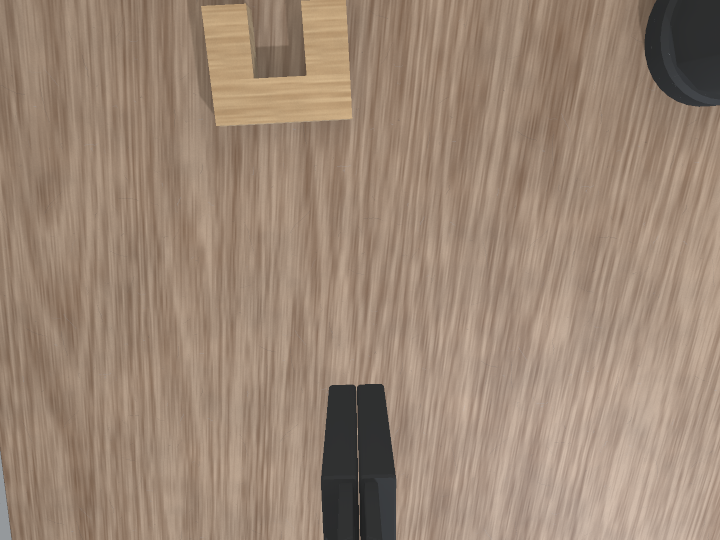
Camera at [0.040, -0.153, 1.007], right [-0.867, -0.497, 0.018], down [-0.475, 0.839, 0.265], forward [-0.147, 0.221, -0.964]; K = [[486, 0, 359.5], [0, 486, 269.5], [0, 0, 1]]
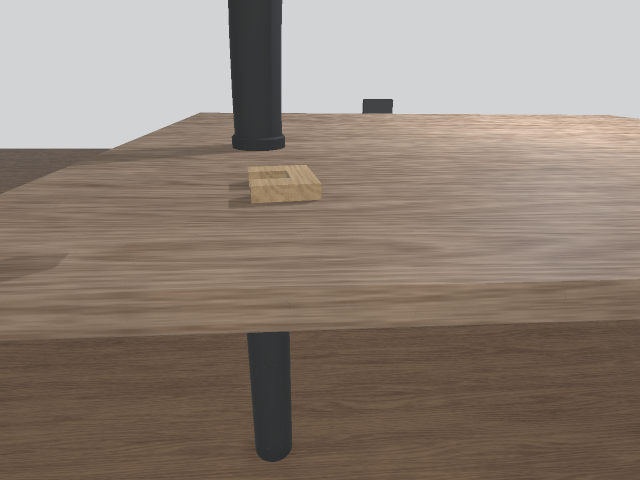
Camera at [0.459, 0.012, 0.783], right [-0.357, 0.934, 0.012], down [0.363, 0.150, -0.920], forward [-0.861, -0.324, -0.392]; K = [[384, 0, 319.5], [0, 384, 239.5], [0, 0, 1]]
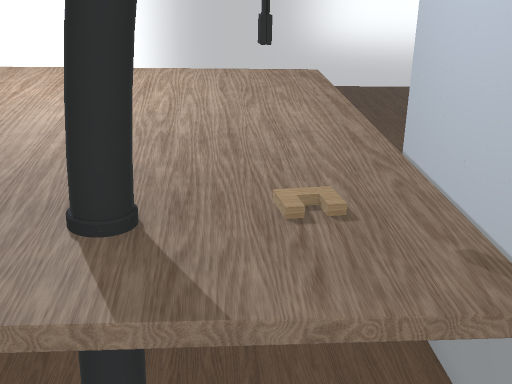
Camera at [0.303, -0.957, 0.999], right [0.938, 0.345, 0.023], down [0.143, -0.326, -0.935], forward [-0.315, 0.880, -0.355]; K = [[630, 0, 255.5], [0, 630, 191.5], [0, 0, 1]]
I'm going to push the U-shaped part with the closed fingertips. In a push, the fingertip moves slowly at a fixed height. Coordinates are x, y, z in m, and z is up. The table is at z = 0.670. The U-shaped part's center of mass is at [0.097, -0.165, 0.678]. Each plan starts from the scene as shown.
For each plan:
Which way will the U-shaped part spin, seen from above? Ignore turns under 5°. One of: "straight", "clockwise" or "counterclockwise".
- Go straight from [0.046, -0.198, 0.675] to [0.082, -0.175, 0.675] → straight
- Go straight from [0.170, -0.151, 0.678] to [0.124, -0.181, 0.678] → clockwise
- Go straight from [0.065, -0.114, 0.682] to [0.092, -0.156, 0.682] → straight
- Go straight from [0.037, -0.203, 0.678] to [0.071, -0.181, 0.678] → straight
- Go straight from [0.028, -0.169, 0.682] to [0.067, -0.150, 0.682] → clockwise
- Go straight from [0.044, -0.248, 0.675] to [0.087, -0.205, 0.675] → counterclockwise
